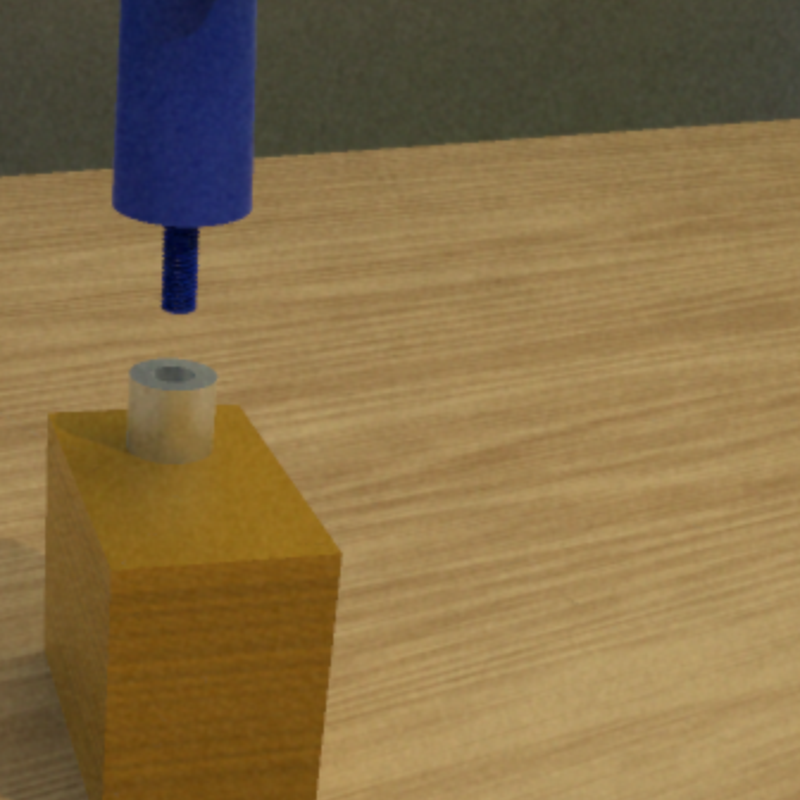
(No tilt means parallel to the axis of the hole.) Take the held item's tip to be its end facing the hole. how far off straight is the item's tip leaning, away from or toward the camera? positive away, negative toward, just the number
+3°
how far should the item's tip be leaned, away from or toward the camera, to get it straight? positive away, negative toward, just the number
-3°
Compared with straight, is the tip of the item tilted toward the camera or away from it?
The tip is tilted 3° away from the camera.
